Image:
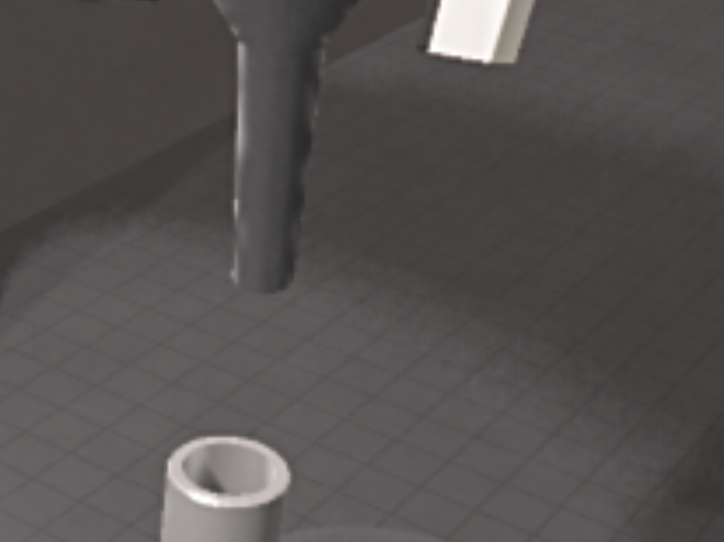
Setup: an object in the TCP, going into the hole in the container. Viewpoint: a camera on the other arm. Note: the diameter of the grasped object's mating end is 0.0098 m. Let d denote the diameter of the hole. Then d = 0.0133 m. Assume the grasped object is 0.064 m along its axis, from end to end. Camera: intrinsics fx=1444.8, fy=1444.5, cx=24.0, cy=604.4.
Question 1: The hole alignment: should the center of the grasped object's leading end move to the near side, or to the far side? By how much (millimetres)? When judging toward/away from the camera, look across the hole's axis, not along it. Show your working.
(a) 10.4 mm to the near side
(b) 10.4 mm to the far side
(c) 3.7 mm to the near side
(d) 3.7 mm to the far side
Tip at x=263, y=277, hole at x=229, y=468
Gap along the axis ≈ 28.0 mm
Pushed straight in, it lands at x=240, y=455
Its miss has a component of 14.3 px to the far side
Scale that way ≈ 3.91 px/mm
Offset = 14.3 / 3.91 = 3.7 mm
Final answer: c

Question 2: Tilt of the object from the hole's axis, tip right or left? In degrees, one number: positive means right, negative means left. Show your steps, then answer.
Tip at x=263, y=277
30 mm back along its center line: x=280, y=56
If it were straight, that would be at x=293, y=44
The difference has a component of 11.3 px left
At about 8.64 px/mm, that's 11.3 / 8.64 = 1.3 mm
Its back end leans asin(1.3 / 30) = 2° that way, so its tip points right
Final answer: 2

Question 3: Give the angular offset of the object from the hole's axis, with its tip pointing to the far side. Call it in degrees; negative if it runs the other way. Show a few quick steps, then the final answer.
Tip at x=263, y=277
30 mm back along its center line: x=280, y=56
If it were straight, that would be at x=293, y=44
The difference has a component of 10.6 px to the near side
At about 2.9 px/mm, that's 10.6 / 2.9 = 3.7 mm
Its back end leans asin(3.7 / 30) = 7° that way, so its tip points to the far side
Final answer: 7
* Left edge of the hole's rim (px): x=182, y=463
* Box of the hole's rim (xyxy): [182, 442, 275, 495]
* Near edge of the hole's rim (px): x=225, y=495
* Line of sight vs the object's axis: 57°
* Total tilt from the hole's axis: 7°
